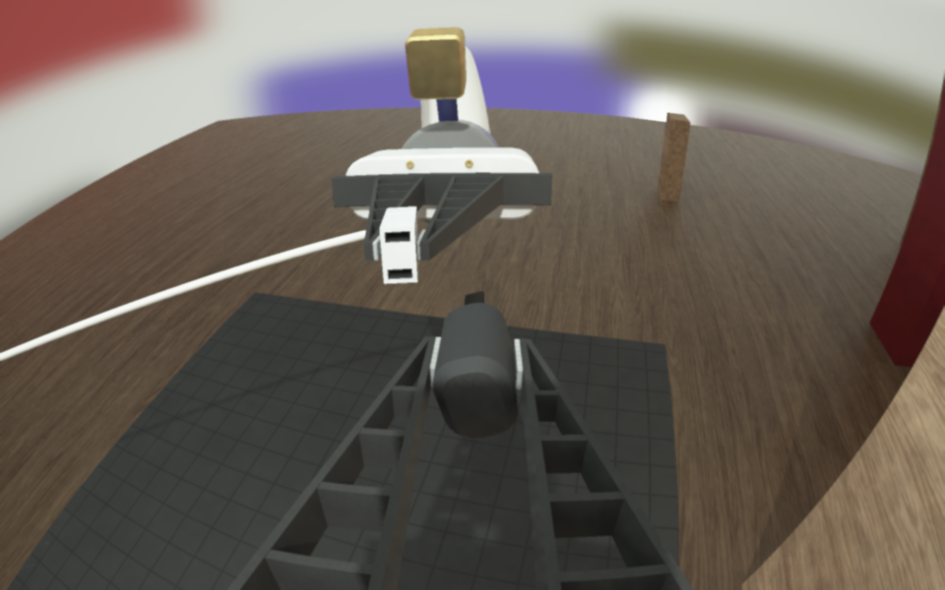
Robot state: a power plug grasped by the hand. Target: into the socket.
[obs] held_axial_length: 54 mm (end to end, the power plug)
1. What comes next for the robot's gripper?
Swing the power plug's rear end 7° right, pivoting on its tip. Roll it 15° clockwise, as seen from its rear end. Shift the power plug 25.5 mm left and 21.7 mm closer to the camera. Then guide it straight in.

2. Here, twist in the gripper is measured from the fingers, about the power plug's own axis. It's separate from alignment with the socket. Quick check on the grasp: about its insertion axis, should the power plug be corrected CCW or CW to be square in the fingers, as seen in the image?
CW

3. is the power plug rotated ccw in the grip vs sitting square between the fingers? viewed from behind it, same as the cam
yes
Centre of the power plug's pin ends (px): (479, 310)
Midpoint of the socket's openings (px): (398, 255)
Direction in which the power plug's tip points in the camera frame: [0.03, -0.39, 0.92]
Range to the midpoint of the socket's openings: 15.4 cm
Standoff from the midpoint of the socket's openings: 0.7 mm
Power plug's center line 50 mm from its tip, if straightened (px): (500, 395)
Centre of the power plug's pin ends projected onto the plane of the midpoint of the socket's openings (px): (479, 310)
